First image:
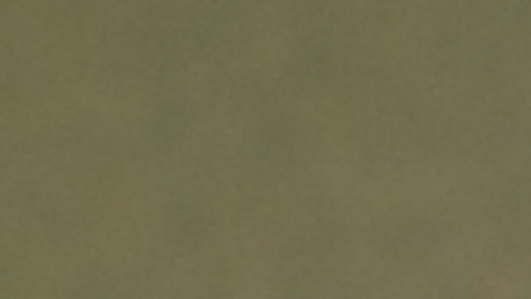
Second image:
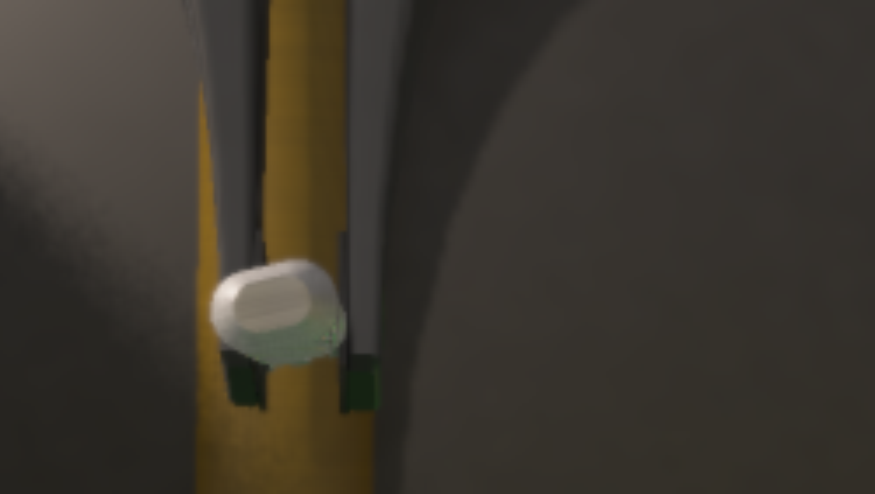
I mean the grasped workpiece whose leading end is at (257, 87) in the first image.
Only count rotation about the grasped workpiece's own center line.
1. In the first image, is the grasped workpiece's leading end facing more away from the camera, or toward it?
Away
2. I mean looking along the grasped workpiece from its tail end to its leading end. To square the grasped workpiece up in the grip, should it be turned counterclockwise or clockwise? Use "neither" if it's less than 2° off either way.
Counterclockwise
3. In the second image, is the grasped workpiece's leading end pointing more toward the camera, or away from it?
Toward
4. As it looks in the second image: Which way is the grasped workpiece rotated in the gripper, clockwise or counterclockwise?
Counterclockwise
